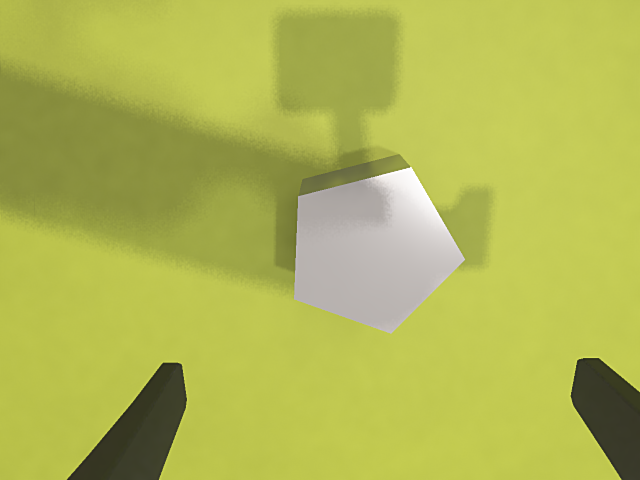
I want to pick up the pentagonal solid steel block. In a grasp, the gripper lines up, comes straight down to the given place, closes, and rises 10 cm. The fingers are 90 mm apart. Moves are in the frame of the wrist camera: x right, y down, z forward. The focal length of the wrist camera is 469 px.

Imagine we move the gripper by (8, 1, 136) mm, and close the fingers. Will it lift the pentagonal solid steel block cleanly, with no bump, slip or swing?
No.

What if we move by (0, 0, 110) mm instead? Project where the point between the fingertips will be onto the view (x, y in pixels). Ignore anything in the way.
(348, 309)

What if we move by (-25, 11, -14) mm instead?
(262, 457)

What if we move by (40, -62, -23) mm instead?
(612, 79)

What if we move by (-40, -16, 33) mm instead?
(231, 296)

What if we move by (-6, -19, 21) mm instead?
(345, 287)

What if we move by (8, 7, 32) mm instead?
(391, 371)
